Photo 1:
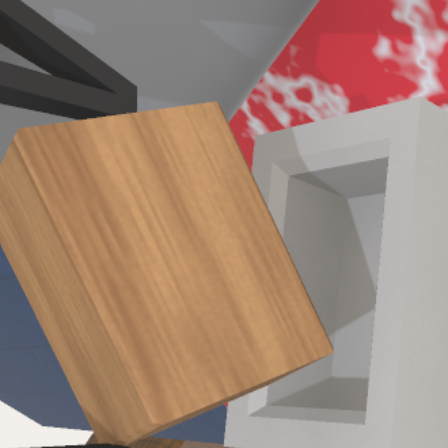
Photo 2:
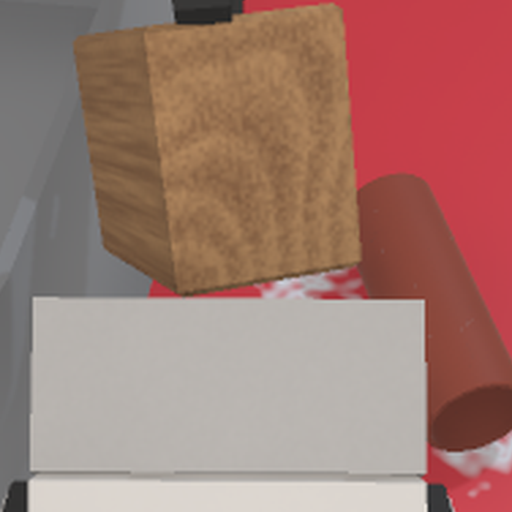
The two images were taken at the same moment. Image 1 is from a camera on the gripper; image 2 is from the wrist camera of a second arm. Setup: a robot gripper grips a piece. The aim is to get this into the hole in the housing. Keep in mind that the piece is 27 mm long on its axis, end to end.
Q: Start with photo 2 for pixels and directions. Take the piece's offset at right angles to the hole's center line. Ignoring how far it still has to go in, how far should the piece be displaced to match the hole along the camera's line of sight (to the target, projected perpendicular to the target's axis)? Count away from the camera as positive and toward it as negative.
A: -2 mm

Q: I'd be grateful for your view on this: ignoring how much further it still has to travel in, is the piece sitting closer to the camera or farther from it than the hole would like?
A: farther

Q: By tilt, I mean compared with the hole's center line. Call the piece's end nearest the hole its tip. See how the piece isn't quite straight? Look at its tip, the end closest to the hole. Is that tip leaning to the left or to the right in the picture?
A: Right

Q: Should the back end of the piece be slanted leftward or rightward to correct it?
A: It should be slanted rightward.

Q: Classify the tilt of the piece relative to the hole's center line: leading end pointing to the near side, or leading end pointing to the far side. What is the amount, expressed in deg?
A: 27° to the far side

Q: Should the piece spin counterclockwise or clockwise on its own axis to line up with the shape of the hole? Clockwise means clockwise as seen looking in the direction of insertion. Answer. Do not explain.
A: Clockwise

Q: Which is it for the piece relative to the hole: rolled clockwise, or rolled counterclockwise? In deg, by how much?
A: 16° counterclockwise

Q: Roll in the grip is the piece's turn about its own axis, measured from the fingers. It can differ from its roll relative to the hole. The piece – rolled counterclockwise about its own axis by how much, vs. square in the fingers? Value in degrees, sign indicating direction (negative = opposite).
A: +17
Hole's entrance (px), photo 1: (315, 283)
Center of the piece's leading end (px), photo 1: (247, 253)
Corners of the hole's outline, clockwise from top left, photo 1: (279, 172), (379, 152), (356, 410), (256, 404)
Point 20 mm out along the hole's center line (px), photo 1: (203, 254)
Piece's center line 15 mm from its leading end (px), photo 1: (150, 281)
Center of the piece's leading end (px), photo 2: (220, 259)
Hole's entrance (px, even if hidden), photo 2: (228, 357)
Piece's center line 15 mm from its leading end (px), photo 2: (205, 129)
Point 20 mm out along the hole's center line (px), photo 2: (229, 190)
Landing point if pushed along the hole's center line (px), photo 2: (219, 360)
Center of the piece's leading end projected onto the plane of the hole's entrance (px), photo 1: (312, 271)

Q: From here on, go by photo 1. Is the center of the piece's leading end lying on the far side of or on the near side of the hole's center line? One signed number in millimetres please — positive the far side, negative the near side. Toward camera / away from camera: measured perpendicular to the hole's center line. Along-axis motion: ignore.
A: +1

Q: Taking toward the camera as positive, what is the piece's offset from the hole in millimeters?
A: -1 mm
